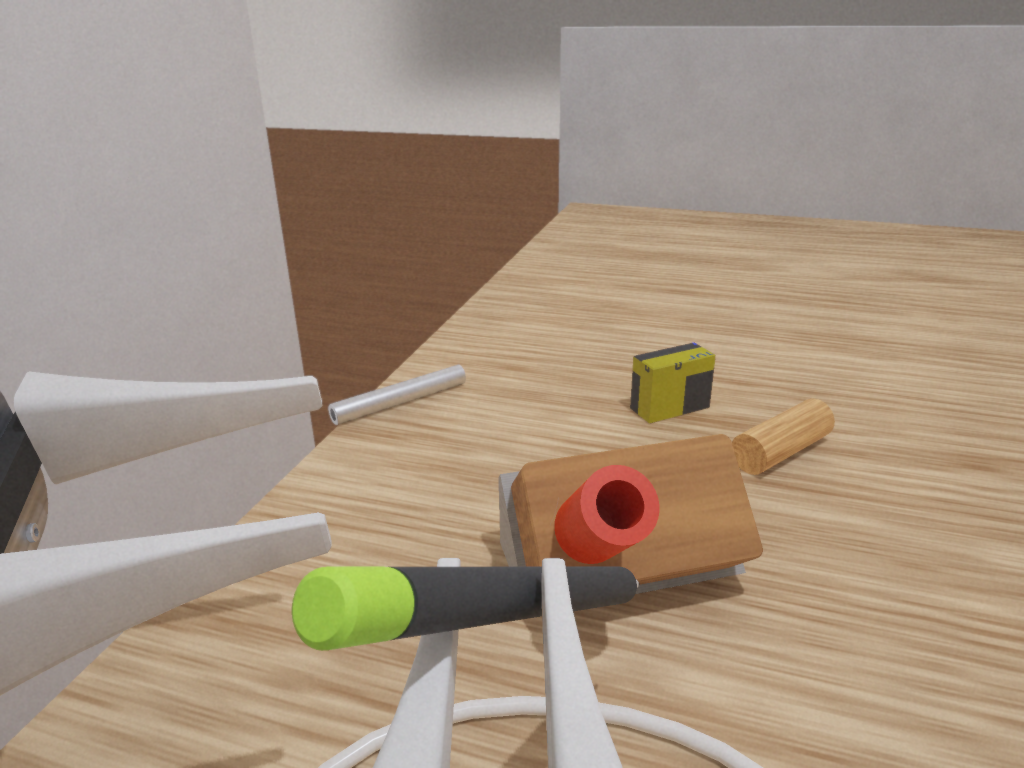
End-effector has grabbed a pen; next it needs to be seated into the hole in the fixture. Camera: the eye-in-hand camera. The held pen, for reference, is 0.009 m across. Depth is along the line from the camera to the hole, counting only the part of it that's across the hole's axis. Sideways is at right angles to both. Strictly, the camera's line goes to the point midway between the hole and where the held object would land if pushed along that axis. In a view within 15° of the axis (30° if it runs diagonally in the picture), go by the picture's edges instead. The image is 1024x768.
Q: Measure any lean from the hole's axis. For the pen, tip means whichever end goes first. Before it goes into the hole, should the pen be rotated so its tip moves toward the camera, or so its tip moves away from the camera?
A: It should be rotated so its tip moves toward the camera.
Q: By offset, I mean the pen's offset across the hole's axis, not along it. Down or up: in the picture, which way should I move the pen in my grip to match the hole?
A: up
